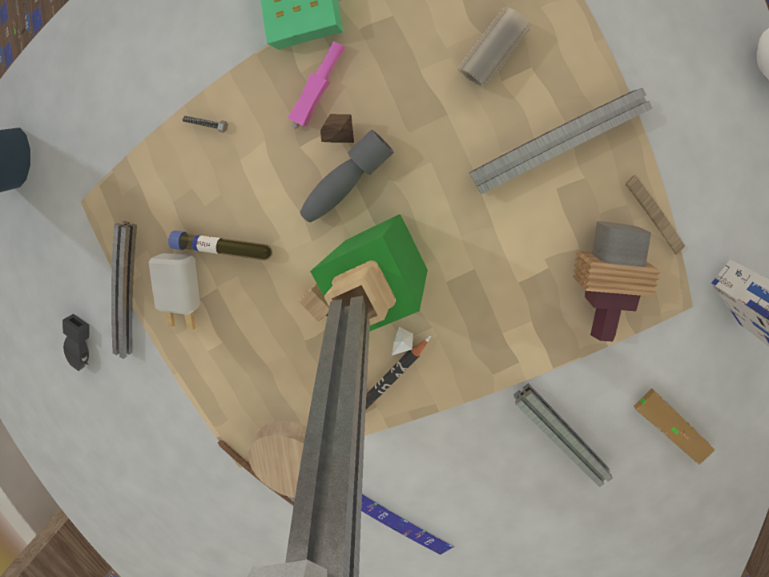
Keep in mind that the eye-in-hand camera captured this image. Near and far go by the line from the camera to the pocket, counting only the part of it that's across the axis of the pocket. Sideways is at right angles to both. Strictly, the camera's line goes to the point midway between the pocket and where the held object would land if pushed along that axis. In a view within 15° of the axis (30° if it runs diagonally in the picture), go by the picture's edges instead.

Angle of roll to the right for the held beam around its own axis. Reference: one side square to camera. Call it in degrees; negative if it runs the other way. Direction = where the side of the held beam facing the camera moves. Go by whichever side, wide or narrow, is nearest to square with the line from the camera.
-19

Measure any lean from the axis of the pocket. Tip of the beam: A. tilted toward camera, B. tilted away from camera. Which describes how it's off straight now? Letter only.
A

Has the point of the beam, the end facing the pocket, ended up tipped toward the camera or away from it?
Toward the camera
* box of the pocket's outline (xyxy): [331, 284, 377, 328]

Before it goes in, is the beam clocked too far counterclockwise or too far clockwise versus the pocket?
clockwise

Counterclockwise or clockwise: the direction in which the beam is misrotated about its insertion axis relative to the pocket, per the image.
clockwise
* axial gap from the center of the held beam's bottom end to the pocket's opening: 6 mm
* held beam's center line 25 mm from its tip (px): (346, 346)
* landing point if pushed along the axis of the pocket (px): (353, 307)

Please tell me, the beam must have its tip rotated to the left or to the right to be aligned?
To the right.

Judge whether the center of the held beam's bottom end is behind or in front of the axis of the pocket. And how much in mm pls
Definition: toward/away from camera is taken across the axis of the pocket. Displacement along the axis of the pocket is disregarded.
1 mm behind
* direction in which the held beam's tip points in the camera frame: [-0.01, -0.53, 0.85]
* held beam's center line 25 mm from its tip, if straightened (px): (336, 335)
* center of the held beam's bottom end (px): (350, 312)
